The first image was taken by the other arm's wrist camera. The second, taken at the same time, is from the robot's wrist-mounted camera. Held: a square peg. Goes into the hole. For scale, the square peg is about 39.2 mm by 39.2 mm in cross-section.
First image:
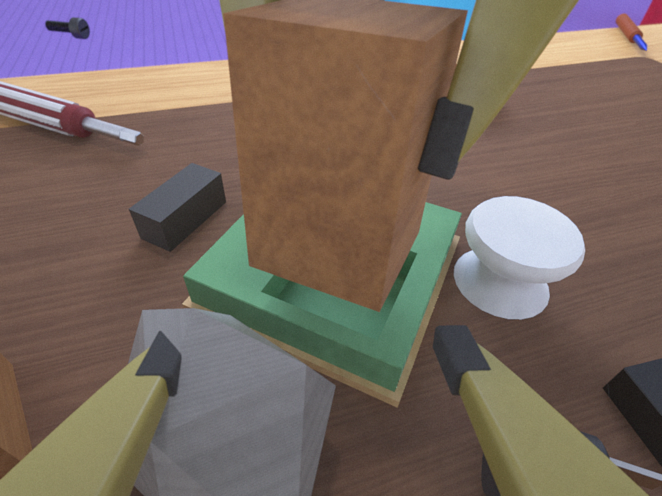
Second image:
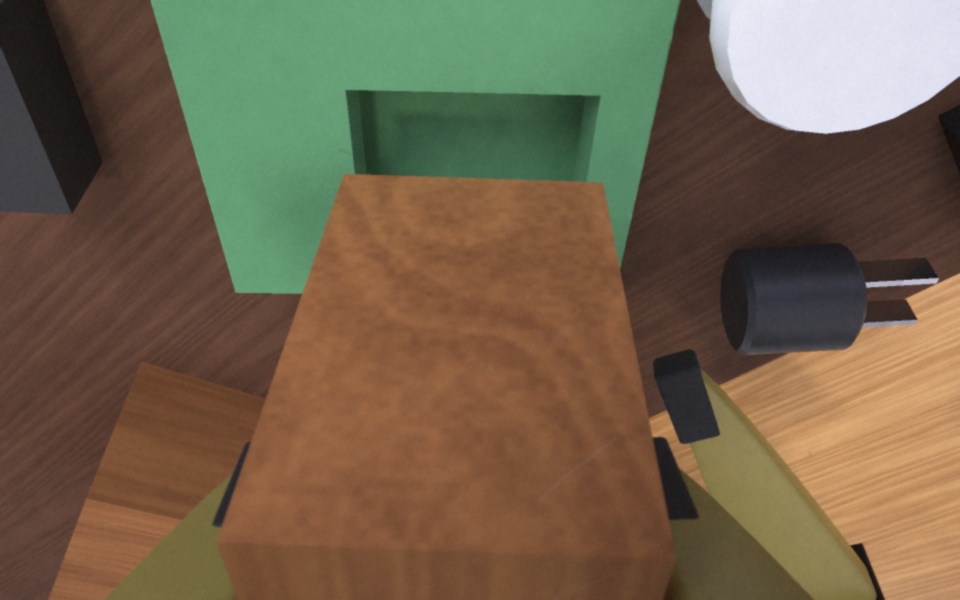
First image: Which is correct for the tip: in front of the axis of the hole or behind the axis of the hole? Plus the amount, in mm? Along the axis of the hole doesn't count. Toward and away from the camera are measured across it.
5.2 mm in front

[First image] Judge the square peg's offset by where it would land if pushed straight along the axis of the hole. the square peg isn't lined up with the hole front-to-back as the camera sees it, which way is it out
forward, toward the camera

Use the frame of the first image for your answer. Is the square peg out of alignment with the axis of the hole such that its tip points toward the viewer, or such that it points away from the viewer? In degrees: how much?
7° toward

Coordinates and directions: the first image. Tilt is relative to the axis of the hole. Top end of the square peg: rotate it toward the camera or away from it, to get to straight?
Toward

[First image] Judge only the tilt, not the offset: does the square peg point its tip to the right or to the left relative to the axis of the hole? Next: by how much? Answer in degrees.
0°

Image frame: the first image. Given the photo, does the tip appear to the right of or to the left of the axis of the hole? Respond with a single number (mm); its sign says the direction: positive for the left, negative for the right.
1.8

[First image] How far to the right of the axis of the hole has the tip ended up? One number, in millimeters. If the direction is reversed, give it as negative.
-1.8

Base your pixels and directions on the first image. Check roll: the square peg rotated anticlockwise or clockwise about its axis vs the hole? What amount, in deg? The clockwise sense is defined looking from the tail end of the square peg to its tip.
1° anticlockwise

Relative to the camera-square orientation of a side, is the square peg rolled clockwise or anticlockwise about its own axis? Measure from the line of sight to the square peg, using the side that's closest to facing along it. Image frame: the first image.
Clockwise
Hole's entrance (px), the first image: (343, 271)
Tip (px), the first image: (339, 248)
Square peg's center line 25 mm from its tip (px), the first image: (345, 174)
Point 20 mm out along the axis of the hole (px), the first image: (346, 227)
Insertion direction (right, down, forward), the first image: [-0.03, 0.70, 0.71]
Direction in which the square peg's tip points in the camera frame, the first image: [-0.04, 0.78, 0.62]
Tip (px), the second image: (471, 280)
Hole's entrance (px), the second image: (471, 194)
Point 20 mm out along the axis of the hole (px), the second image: (471, 272)
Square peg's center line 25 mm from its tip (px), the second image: (464, 388)
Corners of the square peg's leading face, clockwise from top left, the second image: (343, 173), (603, 182), (576, 368), (364, 361)
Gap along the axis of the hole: 16.3 mm
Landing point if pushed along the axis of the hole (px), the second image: (471, 218)
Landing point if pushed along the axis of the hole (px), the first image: (337, 282)
